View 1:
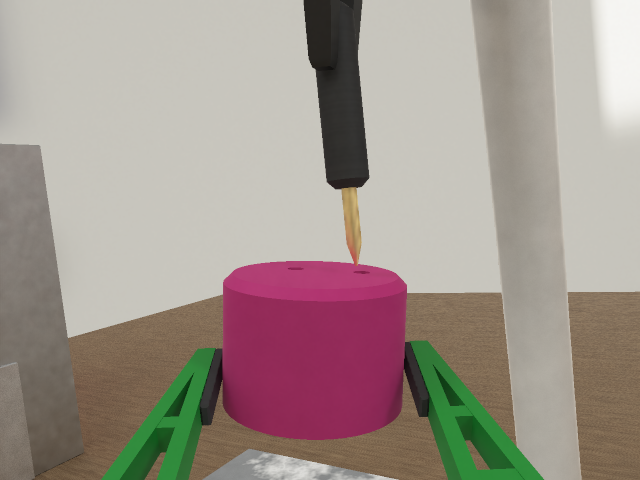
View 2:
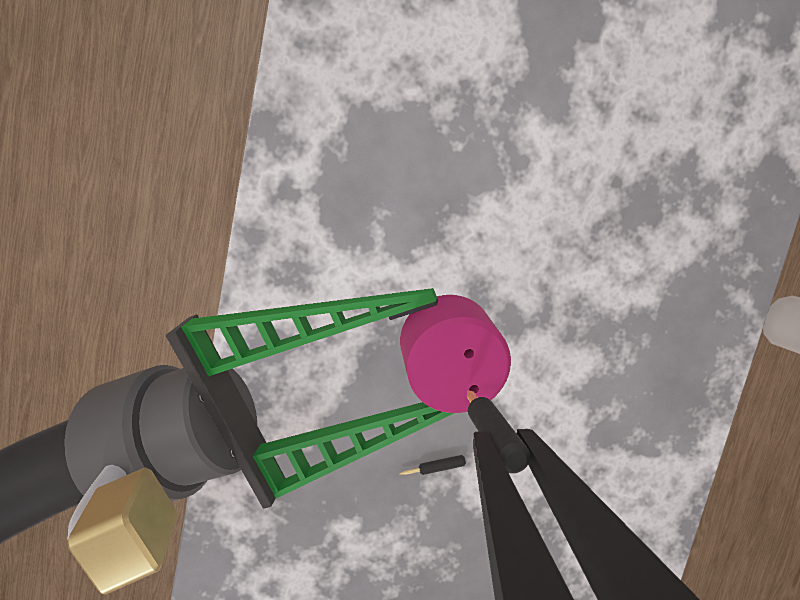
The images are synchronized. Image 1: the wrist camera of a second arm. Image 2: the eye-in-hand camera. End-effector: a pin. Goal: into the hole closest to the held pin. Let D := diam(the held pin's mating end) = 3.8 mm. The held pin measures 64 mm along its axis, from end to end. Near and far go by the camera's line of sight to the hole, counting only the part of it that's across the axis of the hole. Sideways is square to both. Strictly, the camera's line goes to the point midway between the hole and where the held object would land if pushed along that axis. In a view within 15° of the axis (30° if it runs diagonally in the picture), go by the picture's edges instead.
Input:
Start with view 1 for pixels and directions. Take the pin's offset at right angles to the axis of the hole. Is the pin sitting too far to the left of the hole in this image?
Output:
Yes

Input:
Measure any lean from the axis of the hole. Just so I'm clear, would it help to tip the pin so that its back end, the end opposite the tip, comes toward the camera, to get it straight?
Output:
Yes

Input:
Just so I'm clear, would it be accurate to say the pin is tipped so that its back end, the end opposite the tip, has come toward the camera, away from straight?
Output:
No

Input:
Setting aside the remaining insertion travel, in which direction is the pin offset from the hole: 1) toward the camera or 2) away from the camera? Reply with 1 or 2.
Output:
1

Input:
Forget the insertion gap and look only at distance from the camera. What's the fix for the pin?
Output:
Move it away from the camera.

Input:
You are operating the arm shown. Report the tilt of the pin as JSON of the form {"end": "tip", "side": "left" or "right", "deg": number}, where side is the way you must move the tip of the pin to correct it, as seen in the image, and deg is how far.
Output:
{"end": "tip", "side": "left", "deg": 7}

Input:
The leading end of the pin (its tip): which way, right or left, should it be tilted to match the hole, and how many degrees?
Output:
Left, 7°

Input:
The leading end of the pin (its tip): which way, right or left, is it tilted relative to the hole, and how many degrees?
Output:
Right, 7°
